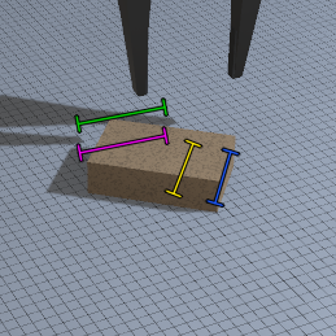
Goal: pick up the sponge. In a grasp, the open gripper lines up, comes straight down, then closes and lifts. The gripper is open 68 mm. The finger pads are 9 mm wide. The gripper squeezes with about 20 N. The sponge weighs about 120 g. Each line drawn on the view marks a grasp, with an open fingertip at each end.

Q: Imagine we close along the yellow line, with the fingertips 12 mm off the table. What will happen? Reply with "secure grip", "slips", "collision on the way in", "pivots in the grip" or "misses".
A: secure grip
